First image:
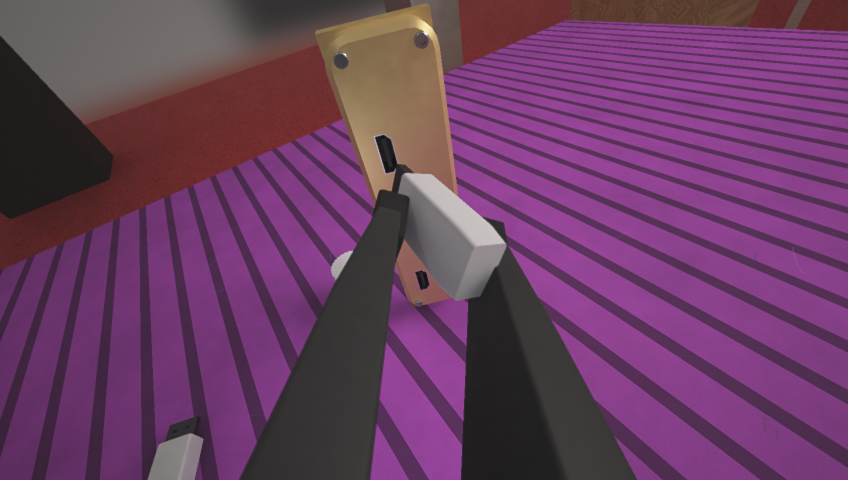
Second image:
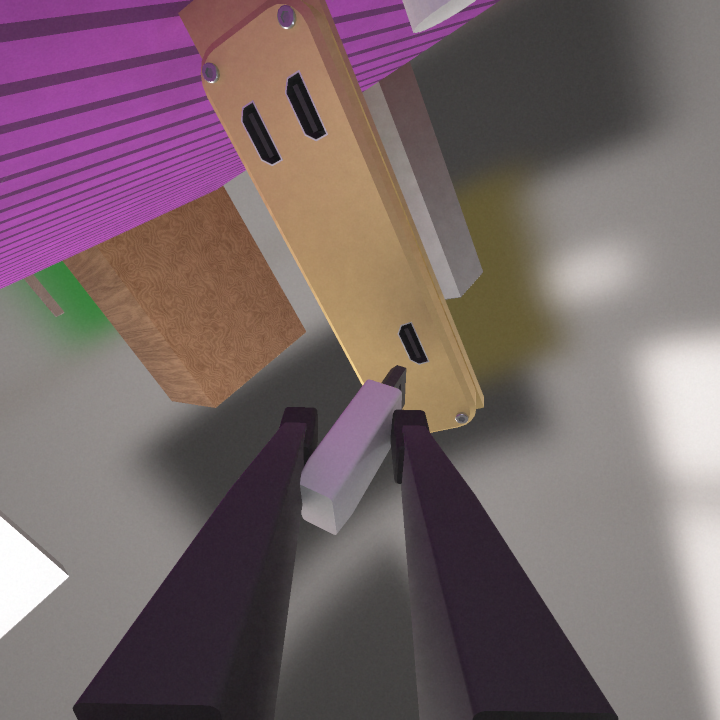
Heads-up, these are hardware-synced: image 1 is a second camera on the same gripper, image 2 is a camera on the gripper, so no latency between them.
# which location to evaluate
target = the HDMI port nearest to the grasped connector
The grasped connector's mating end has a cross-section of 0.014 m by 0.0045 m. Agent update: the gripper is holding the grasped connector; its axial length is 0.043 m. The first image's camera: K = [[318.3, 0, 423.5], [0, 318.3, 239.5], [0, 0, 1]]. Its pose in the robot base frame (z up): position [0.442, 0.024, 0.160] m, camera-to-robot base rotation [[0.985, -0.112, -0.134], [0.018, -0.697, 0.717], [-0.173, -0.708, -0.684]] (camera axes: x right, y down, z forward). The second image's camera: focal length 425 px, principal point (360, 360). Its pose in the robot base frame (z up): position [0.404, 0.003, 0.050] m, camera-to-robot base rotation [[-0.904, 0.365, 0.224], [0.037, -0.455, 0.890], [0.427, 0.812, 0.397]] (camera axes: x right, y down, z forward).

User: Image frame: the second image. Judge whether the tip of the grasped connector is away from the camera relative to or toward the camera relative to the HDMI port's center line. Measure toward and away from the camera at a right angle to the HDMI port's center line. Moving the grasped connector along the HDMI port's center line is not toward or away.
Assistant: away

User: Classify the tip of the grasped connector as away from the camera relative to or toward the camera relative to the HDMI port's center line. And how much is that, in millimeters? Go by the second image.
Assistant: away, 0.7 mm

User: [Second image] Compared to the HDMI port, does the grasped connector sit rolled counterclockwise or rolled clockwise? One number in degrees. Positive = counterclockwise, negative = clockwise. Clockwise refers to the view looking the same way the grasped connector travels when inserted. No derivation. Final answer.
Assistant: -27

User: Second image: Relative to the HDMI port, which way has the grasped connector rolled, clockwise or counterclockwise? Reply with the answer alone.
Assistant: clockwise

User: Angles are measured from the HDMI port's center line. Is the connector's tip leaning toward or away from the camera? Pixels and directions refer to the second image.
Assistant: It's leaning toward the camera.

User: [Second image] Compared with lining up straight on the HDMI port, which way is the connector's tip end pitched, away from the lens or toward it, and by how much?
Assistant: Toward the lens, 10°

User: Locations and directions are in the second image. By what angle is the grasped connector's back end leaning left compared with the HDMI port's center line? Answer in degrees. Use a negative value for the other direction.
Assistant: +13

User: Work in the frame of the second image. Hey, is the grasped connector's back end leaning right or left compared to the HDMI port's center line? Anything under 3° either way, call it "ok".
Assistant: left
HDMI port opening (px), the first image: (387, 154)
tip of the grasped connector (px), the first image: (398, 185)
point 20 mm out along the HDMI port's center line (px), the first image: (394, 184)
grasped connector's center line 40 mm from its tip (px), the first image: (472, 264)
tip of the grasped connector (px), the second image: (398, 383)
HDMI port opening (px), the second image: (412, 344)
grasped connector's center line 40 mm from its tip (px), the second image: (323, 499)
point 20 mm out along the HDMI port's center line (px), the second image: (403, 379)
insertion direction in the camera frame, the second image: [0.23, -0.52, 0.82]
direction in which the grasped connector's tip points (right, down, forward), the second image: [0.46, -0.58, 0.67]
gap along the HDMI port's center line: 21.6 mm
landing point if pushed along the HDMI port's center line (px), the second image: (408, 345)
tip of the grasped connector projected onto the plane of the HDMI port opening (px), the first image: (390, 153)

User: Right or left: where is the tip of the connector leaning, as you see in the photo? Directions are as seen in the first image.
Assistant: left

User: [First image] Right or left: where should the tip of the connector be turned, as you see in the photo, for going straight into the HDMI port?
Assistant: right
